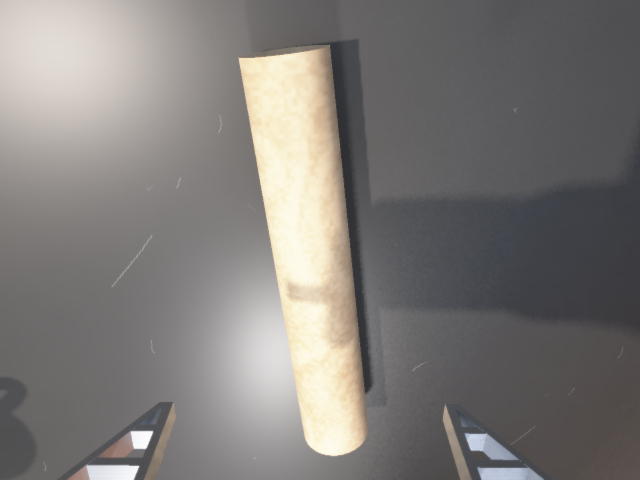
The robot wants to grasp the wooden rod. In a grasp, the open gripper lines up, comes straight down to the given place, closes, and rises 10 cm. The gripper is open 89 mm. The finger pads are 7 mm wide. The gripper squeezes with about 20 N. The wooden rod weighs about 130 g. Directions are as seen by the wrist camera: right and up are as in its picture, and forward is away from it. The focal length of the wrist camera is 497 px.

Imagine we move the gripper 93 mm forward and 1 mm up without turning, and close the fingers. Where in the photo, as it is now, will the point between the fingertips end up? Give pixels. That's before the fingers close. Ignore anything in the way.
(314, 346)

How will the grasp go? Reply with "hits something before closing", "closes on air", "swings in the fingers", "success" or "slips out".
success

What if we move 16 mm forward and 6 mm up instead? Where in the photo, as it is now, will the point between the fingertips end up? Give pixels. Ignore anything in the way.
(310, 377)

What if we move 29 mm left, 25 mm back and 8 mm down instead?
(205, 470)

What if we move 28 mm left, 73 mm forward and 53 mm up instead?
(254, 246)

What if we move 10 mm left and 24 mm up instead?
(280, 337)

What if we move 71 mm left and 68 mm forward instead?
(160, 360)

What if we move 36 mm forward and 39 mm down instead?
(311, 476)

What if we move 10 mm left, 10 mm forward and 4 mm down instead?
(280, 413)

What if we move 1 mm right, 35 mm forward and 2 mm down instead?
(313, 385)
